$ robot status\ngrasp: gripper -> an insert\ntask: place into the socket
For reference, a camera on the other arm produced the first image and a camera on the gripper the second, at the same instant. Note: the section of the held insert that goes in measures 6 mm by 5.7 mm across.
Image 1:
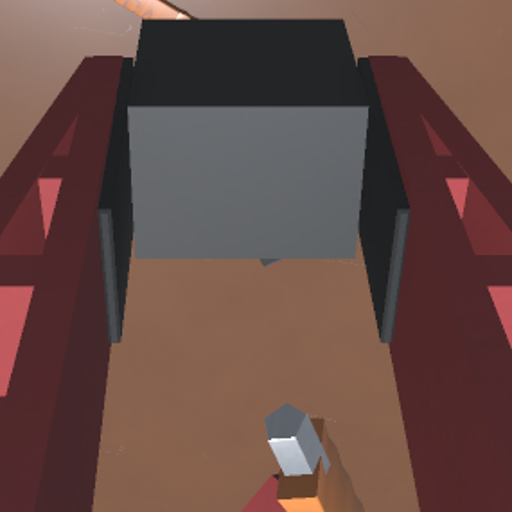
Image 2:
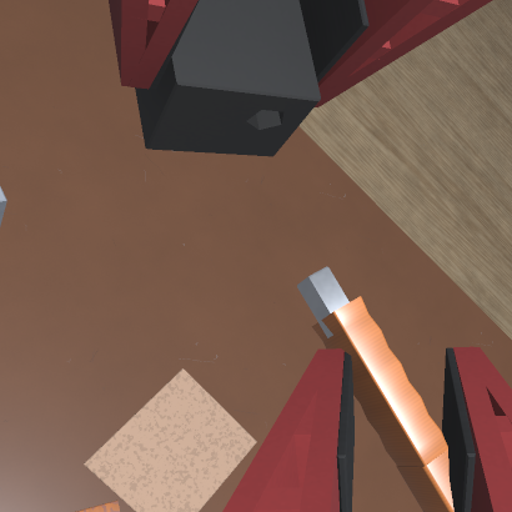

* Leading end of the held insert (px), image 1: (284, 422)
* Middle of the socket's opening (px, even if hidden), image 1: (287, 218)
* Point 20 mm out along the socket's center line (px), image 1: (281, 344)
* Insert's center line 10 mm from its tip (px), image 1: (308, 473)
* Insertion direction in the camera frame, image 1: [0.00, -0.90, -0.44]
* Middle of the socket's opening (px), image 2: (266, 119)
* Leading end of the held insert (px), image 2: (313, 275)
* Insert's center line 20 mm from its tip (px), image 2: (378, 383)
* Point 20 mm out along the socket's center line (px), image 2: (289, 229)
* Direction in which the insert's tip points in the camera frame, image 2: [-0.51, -0.86, -0.02]
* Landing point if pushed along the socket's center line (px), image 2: (277, 107)
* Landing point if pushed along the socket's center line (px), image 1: (292, 241)

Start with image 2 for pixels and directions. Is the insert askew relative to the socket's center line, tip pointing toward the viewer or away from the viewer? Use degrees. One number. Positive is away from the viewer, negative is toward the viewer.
-9

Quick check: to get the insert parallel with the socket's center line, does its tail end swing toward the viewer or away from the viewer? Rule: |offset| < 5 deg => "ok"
Toward

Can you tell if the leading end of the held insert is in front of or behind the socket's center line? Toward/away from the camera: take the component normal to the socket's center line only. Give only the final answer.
In front

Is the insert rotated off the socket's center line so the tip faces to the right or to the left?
Left

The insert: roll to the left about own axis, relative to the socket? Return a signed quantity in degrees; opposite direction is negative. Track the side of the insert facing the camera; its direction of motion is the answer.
11
